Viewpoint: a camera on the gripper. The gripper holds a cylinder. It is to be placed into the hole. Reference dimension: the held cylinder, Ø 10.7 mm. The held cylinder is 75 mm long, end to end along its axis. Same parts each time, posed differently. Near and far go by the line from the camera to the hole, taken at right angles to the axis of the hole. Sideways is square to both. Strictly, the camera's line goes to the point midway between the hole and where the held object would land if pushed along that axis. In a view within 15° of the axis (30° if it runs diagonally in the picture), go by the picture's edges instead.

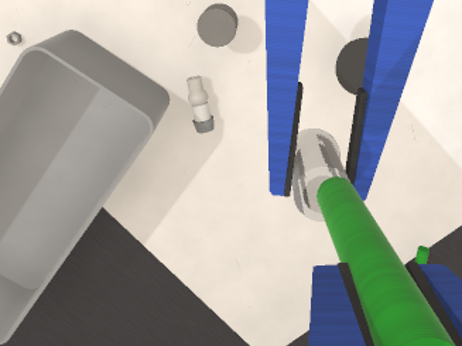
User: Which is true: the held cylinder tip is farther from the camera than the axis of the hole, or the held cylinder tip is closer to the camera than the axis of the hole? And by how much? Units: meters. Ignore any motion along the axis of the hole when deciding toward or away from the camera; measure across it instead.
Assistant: closer, 0.002 m
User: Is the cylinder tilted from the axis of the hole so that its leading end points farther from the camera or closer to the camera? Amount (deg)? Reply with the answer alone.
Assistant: farther, 4 deg
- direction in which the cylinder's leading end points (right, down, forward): [-0.04, -0.17, 0.99]

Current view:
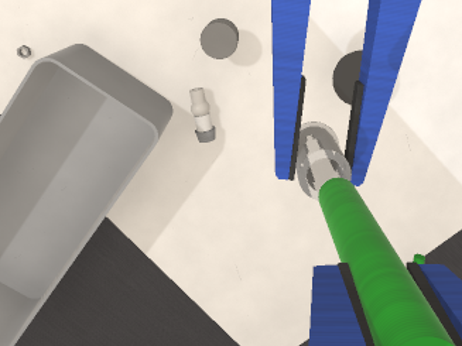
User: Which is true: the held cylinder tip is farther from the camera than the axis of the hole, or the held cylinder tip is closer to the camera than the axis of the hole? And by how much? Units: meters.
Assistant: closer, 0.002 m
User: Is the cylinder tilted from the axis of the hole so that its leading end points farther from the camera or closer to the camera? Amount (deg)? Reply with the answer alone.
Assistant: farther, 2 deg
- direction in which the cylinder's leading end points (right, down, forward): [-0.03, -0.16, 0.99]

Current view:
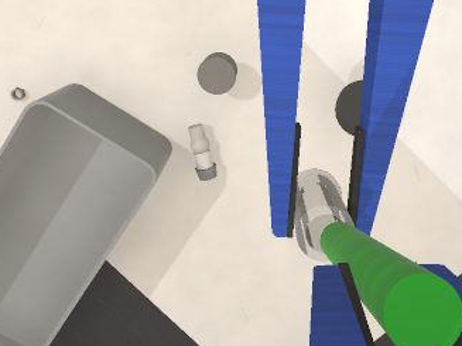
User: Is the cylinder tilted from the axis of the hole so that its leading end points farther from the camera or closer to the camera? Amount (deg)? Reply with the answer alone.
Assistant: farther, 14 deg
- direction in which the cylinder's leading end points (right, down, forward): [-0.02, 0.11, 0.99]

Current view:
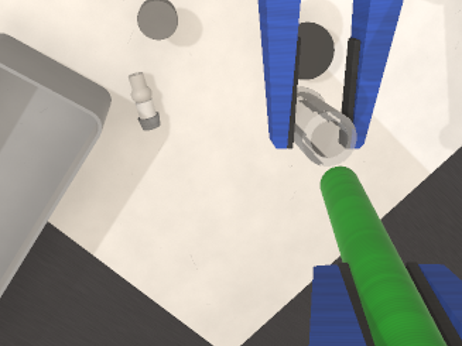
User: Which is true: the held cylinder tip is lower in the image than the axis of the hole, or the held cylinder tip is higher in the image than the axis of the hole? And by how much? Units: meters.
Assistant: lower, 0.008 m
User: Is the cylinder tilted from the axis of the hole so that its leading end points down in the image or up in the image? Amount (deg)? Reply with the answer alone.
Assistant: up, 1 deg
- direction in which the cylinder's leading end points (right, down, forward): [-0.03, -0.23, 0.97]

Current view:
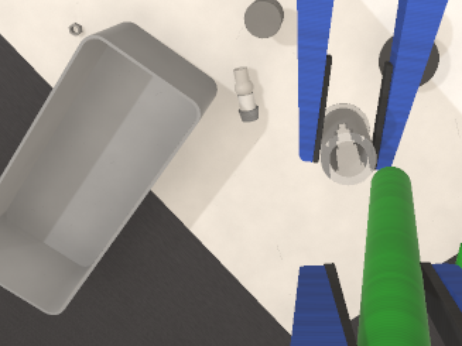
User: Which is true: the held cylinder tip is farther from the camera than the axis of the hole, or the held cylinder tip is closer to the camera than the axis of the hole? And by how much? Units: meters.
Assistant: farther, 0.004 m
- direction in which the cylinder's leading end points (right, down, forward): [0.21, -0.23, 0.95]

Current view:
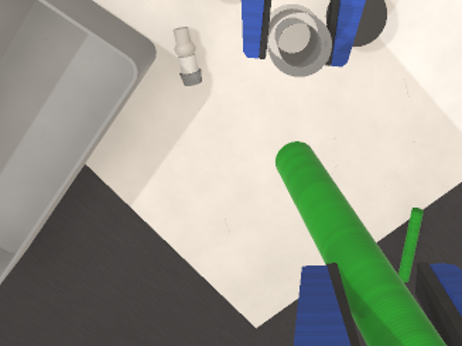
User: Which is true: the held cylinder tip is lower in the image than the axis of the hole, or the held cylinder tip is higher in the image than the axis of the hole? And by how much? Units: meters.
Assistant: lower, 0.029 m
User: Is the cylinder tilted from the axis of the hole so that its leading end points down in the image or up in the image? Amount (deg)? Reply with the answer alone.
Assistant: up, 10 deg
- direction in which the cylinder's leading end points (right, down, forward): [-0.24, -0.39, 0.89]

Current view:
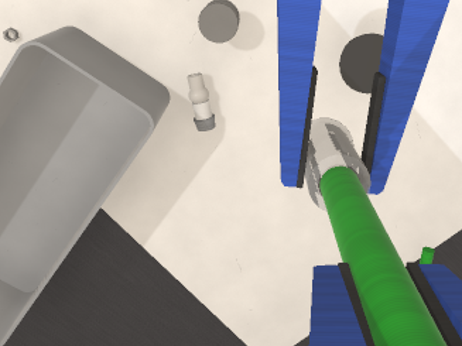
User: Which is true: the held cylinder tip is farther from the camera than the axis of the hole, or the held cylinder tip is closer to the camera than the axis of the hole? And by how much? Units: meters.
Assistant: 0.000 m
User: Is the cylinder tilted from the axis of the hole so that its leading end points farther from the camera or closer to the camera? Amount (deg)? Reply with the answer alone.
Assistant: 0 deg
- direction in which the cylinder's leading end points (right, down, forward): [-0.03, -0.23, 0.97]

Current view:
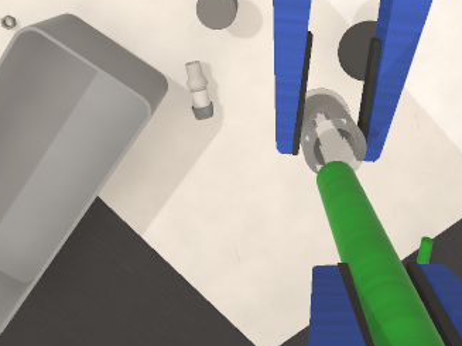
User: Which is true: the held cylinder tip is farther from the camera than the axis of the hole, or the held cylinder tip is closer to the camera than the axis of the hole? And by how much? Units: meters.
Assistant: farther, 0.008 m
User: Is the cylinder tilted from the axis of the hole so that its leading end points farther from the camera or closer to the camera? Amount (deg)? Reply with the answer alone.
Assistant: closer, 2 deg
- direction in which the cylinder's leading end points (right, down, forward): [-0.04, -0.27, 0.96]
